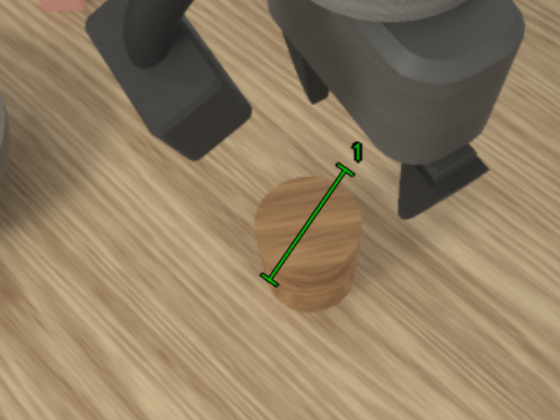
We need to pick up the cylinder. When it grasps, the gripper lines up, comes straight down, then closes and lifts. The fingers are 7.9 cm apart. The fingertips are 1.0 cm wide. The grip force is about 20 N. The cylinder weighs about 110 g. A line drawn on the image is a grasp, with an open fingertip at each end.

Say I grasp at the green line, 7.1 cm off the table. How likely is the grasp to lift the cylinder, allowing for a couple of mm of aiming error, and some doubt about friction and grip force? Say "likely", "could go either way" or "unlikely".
unlikely
